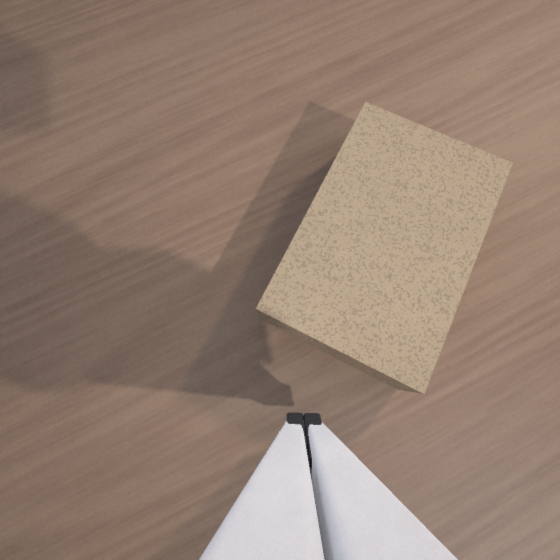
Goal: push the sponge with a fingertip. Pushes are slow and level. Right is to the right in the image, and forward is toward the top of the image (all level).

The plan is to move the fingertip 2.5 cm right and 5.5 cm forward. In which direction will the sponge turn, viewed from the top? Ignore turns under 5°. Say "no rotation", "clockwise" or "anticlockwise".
no rotation

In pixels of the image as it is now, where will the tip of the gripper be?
(358, 287)
